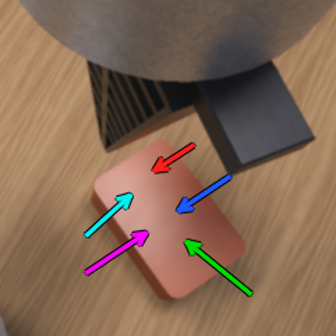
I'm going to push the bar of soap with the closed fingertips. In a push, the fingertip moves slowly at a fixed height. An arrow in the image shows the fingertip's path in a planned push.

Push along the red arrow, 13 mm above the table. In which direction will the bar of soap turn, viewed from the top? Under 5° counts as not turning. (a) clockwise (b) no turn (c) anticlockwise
c
